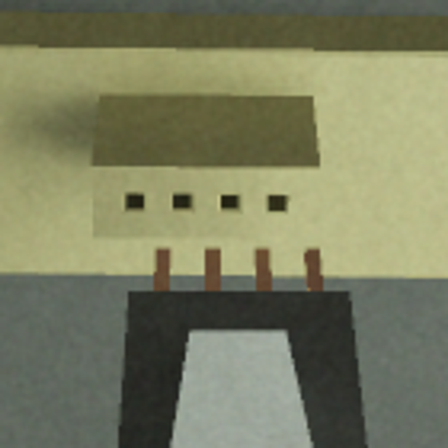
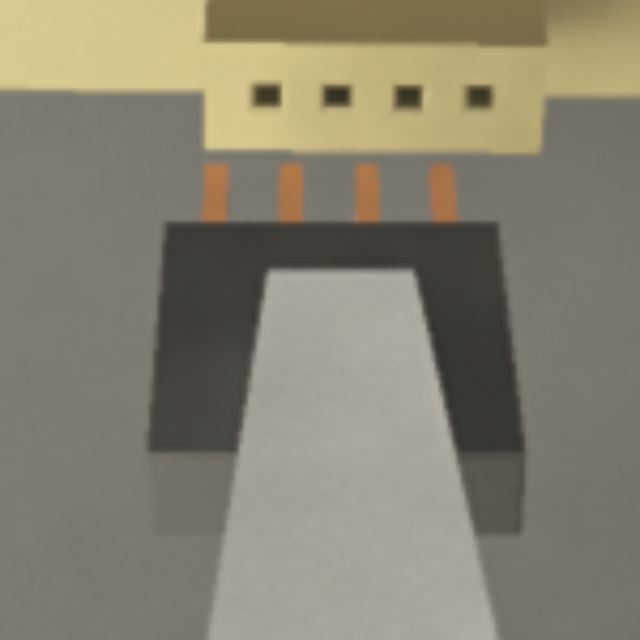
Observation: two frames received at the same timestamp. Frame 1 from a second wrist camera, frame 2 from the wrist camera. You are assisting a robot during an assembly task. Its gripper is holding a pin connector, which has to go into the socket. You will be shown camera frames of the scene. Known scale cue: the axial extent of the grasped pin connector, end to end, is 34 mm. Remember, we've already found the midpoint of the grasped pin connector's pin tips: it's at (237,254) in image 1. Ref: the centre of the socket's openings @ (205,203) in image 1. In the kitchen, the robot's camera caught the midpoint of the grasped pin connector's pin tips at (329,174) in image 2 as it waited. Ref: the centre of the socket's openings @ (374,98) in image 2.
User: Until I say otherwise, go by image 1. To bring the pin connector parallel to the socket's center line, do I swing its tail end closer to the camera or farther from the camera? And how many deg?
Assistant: Closer, 1.6 degrees
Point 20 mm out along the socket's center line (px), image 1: (205,313)
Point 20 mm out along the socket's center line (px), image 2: (381,266)
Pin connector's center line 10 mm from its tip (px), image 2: (330,257)
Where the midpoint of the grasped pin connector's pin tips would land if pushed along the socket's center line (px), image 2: (327,97)
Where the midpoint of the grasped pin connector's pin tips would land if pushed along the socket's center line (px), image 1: (236,204)
